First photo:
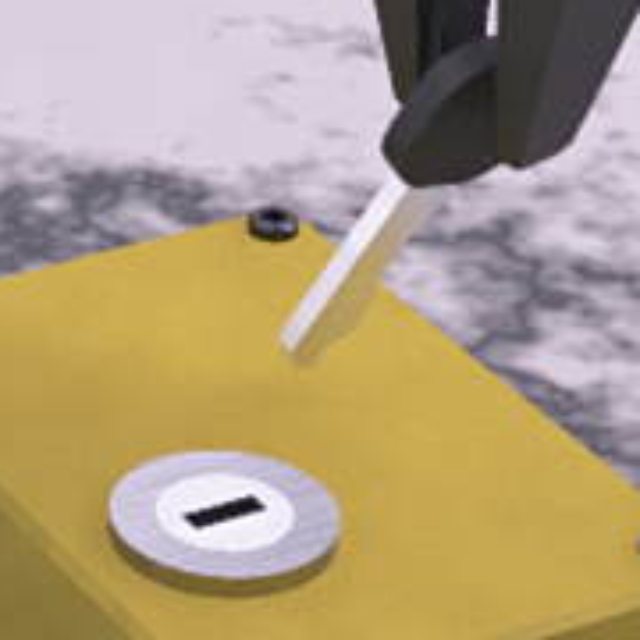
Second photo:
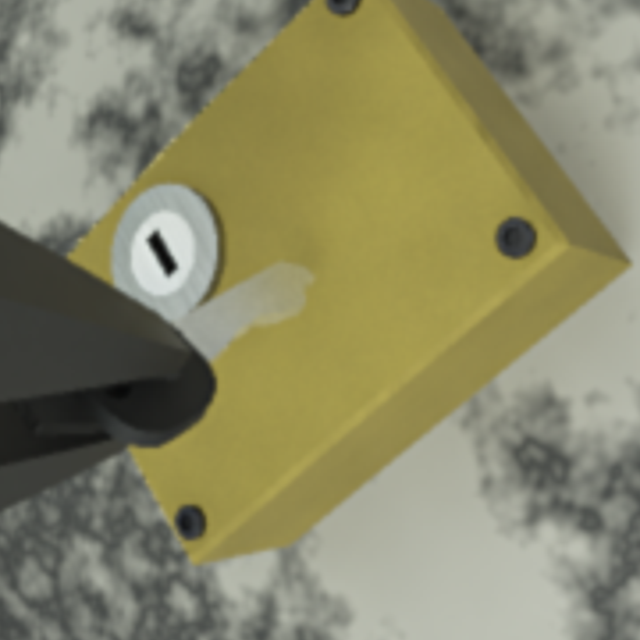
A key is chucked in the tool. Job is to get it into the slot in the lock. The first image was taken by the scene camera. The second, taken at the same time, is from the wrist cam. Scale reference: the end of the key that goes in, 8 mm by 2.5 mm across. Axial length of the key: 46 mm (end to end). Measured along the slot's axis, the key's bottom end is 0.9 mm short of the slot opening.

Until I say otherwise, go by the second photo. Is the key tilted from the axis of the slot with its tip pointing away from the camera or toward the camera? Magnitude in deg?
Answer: Toward, 3°

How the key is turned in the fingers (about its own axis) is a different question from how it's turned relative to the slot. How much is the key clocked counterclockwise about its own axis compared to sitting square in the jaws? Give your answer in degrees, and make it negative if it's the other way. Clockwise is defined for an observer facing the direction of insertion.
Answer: -2

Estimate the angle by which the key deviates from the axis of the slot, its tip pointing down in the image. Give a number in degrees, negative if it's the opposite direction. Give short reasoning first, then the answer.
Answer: Tip at (306, 277)
30 mm back along its center line: (177, 354)
If it were straight, that would be at (184, 260)
The difference has a component of 95.9 px down in the image
At about 7.5 px/mm, that's 95.9 / 7.5 = 12.8 mm
Its rear end leans asin(12.8 / 30) = 25° that way, so its tip points up in the image
So: -25

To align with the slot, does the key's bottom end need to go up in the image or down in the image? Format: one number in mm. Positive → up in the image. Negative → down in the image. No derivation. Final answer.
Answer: 0.5

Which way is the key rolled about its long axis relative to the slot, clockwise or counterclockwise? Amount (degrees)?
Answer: Counterclockwise, 6°

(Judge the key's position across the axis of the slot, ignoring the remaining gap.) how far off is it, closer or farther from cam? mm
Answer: closer, 30.5 mm
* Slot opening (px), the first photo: (224, 512)
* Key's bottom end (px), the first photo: (297, 359)
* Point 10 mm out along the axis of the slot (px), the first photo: (231, 429)
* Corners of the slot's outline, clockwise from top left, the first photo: (179, 515), (252, 494), (269, 509), (196, 530)
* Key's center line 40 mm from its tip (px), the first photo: (488, 91)
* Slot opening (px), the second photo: (162, 253)
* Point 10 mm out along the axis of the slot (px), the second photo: (123, 247)
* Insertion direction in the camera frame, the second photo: [0.35, 0.00, 0.94]
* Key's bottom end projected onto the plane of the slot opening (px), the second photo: (309, 277)
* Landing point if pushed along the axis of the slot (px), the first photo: (296, 366)

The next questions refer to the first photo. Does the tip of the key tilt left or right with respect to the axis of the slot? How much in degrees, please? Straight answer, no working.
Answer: Left, 24°

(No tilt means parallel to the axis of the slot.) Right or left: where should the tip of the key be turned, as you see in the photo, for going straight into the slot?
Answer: right
